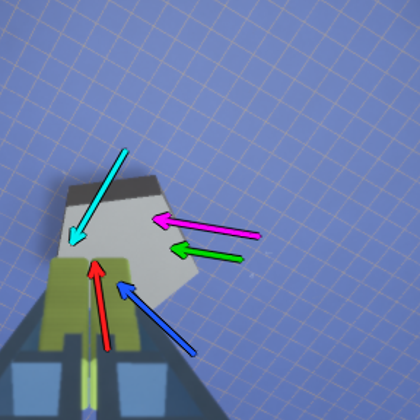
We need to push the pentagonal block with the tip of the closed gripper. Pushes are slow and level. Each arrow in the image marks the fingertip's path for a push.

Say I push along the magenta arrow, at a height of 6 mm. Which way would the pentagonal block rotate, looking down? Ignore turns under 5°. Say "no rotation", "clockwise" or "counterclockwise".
counterclockwise
